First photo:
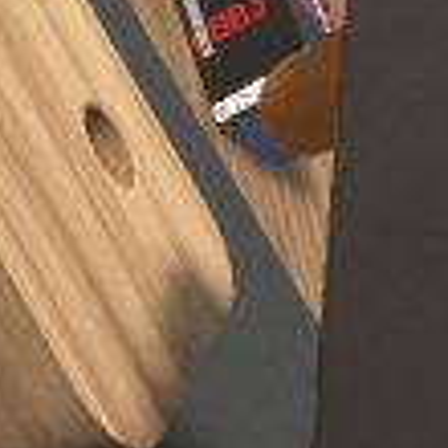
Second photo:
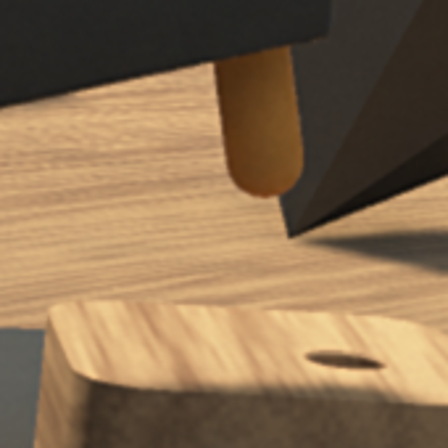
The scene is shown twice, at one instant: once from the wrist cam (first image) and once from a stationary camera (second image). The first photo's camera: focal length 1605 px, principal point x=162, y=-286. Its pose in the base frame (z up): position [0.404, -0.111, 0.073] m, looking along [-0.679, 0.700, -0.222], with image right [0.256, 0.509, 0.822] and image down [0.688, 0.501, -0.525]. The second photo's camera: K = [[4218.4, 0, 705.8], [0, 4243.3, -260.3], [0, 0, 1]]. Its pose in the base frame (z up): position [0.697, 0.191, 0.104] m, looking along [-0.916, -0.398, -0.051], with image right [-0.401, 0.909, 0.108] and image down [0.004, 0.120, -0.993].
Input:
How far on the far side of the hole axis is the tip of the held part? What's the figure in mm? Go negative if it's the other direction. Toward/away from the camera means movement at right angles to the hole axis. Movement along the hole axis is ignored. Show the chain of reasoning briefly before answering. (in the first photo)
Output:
The first photo: tip at x=270, y=128, hole at x=112, y=145
The second photo: tip at x=269, y=196, hole at x=347, y=359
Let g be the gap along the axis, d the offset away from the first photo's camera, and s the offset downward in the first photo
s ≈ 5.0 mm
In the first photo it looks 11.4 mm out along the axis: 0.93 g + 0.37 d - 0.01 s = 11.4
In the second photo it looks -9.0 mm across the axis (right is positive): 1.0 d + 0.05 s = -9.0
Solving: g = 16.0 mm, d = -9.2 mm
=> -9.2
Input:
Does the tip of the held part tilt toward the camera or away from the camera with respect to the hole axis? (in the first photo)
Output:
away
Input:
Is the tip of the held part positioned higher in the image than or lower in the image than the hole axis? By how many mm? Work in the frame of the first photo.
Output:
lower, 5.0 mm
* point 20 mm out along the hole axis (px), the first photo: x=307, y=33
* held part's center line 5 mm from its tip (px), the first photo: x=319, y=98
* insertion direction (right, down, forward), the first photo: [-0.82, 0.52, 0.22]
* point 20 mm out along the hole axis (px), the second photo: x=368, y=156
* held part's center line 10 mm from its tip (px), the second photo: x=256, y=93
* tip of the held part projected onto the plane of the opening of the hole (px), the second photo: x=252, y=362
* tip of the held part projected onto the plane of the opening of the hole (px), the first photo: x=102, y=222
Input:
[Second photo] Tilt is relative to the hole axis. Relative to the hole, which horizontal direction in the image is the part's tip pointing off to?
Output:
Right
